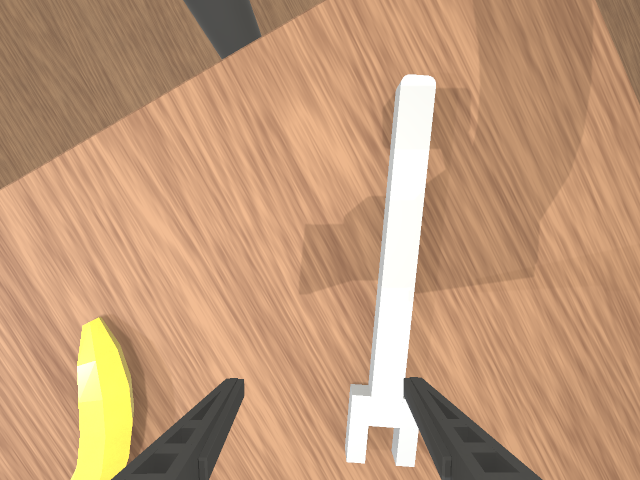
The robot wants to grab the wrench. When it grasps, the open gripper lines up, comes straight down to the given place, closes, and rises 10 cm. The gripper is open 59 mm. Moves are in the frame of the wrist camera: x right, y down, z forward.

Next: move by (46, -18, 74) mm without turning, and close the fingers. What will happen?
It's held firmly, and lifts cleanly.

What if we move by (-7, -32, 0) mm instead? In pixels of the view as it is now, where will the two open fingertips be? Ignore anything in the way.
(226, 301) and (385, 300)

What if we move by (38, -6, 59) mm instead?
(337, 324) and (439, 323)

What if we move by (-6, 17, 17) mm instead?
(239, 406) and (376, 405)

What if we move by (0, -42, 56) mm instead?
(270, 262) and (374, 261)
